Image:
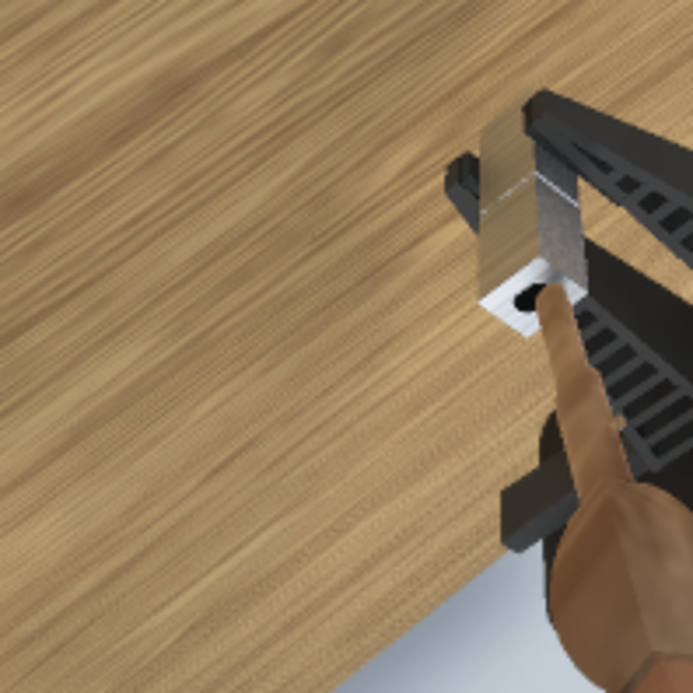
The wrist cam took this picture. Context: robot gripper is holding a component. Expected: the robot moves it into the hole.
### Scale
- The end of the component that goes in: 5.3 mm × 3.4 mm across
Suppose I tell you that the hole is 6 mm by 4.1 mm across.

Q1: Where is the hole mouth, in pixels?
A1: (533, 298)
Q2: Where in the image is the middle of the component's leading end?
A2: (549, 296)
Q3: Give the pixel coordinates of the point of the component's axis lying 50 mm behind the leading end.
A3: (656, 666)
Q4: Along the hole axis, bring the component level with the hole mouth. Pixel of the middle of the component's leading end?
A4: (549, 286)
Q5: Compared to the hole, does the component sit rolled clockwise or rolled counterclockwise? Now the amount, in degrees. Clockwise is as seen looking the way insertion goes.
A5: Can't tell exactly from this view: somewhere between 2° clockwise and 28° counterclockwise. A closer look or another angle would help.
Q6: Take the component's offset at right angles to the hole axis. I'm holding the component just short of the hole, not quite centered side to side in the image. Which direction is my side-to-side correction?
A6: Leftward.
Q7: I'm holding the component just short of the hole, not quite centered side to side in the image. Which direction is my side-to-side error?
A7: Rightward.
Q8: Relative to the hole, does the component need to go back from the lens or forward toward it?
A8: Back from the lens, 1.9 mm.
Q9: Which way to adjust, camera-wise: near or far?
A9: Far.
